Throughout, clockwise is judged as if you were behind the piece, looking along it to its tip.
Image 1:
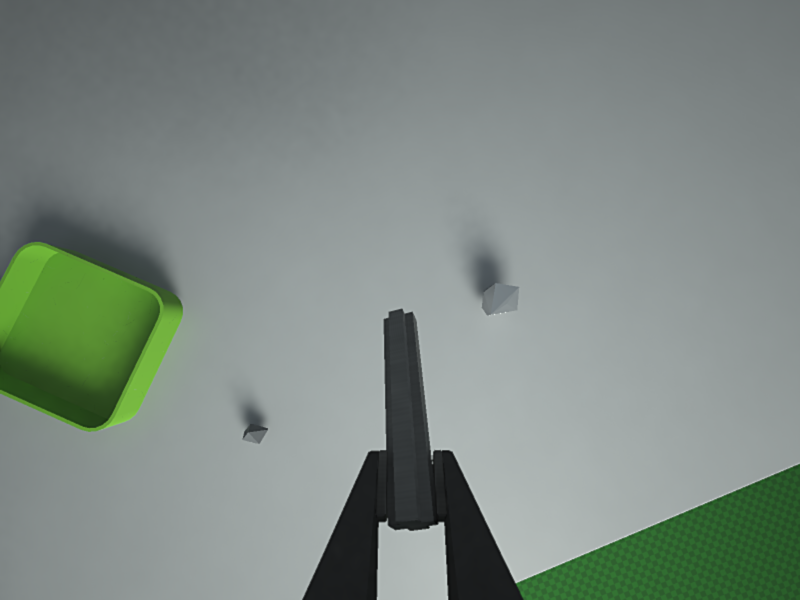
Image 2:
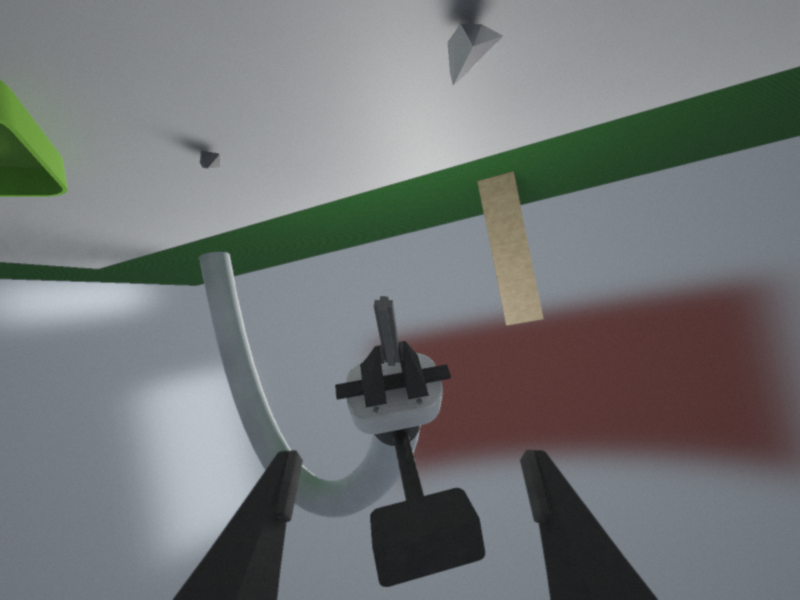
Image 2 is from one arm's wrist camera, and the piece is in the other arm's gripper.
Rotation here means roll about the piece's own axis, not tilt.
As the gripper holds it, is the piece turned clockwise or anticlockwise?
anticlockwise

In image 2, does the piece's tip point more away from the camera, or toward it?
toward
